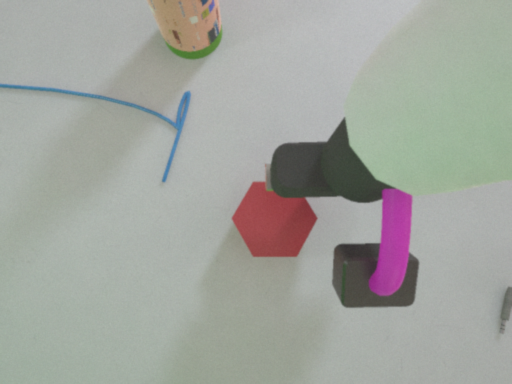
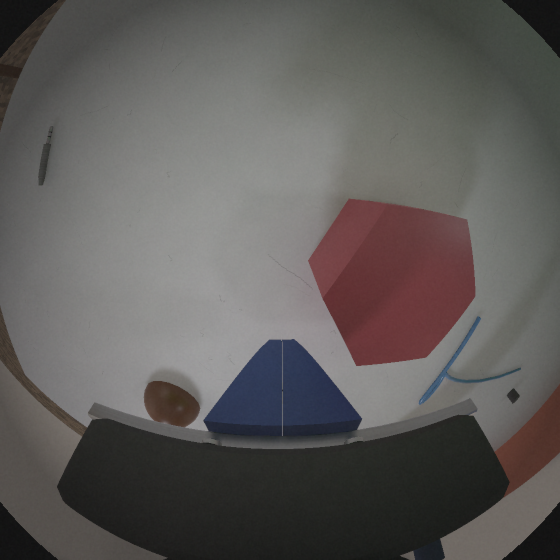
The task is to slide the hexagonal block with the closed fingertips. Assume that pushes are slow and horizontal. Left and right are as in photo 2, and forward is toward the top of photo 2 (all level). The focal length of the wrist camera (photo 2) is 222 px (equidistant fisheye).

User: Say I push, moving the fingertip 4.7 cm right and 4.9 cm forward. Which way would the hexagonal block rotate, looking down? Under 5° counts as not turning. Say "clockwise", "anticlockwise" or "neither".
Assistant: clockwise

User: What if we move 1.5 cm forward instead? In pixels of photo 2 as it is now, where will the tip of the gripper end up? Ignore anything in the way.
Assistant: [282, 325]

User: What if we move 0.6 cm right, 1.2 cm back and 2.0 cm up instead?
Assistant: [298, 407]

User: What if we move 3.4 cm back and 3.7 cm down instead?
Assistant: [281, 354]
